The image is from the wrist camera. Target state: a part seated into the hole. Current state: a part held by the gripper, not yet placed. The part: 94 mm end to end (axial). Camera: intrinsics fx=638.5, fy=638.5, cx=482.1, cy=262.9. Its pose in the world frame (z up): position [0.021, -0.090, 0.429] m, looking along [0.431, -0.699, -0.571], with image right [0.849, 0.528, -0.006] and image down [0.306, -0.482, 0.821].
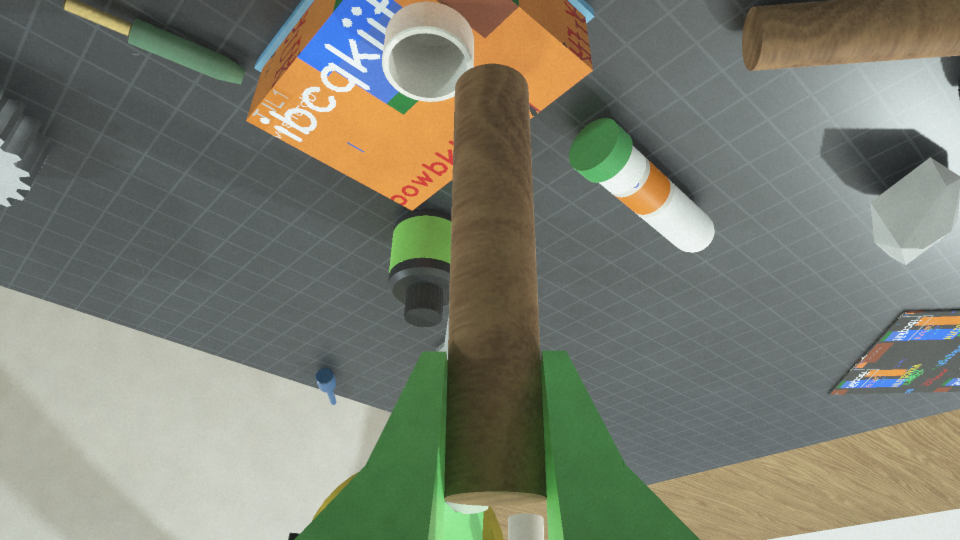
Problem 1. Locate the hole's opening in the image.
(427, 67)
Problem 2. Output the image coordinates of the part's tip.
(491, 90)
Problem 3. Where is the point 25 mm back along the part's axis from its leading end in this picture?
(492, 175)
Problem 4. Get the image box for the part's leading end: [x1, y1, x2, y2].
[455, 63, 528, 115]
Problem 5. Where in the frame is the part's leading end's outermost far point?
(489, 115)
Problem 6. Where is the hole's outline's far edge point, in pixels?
(428, 97)
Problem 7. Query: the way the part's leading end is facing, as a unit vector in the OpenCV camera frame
[0.00, -0.88, 0.47]
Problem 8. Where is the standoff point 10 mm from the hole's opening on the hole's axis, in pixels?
(425, 93)
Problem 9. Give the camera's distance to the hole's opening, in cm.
16.9 cm
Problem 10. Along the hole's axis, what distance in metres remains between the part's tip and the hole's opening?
0.0092 m
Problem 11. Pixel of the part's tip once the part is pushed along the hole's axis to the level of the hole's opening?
(491, 66)
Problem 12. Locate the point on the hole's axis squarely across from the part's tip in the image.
(425, 91)
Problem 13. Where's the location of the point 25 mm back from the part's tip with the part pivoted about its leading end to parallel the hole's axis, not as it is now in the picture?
(491, 166)
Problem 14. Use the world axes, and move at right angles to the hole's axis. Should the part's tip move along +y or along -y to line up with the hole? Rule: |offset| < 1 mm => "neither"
-y
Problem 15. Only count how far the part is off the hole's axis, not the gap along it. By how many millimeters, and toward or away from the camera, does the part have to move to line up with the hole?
1.3 mm away from the camera.
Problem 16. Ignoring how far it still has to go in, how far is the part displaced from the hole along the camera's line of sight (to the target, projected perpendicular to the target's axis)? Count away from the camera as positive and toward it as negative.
-1.3 mm
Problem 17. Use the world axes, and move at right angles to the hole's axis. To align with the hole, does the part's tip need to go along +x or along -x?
-x
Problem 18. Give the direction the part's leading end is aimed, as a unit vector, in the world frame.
[-0.07, 0.10, -0.99]
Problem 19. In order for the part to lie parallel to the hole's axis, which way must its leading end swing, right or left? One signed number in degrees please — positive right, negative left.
0.8
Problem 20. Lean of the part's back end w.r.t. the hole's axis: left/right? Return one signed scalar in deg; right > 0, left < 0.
0.8
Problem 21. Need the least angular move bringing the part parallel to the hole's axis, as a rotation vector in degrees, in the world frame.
[-6, -4, 0]
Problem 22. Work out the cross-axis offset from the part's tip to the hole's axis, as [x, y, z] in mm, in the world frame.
[-13.5, -8.7, 0.0]
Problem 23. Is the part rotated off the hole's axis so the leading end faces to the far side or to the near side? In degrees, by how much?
6.9° to the near side
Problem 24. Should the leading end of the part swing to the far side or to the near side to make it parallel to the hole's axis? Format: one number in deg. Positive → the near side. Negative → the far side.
-6.9
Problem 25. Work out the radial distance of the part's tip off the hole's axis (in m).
0.0160
